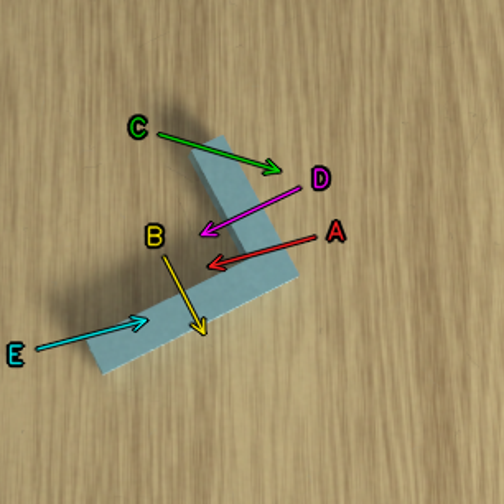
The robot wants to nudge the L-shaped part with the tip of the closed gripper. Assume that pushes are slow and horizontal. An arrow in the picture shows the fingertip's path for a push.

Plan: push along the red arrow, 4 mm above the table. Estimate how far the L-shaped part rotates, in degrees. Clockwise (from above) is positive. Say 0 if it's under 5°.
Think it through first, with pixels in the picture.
The push goes from [314, 237] to [209, 266].
In the picture, it goes mostly left.
The center of mass is at [207, 268].
The push's line passes through the center of mass.
Pushing left, through the center of mass, slides it with almost no turn.
Answer: 0
